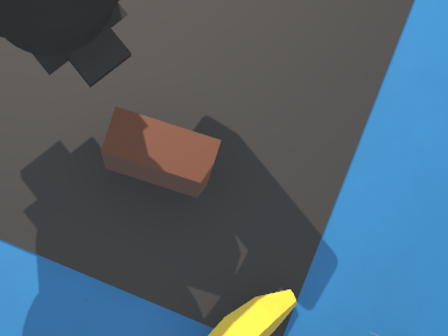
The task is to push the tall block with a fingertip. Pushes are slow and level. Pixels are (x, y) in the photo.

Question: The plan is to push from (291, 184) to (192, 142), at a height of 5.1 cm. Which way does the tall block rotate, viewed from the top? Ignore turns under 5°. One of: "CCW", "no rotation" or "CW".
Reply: CCW
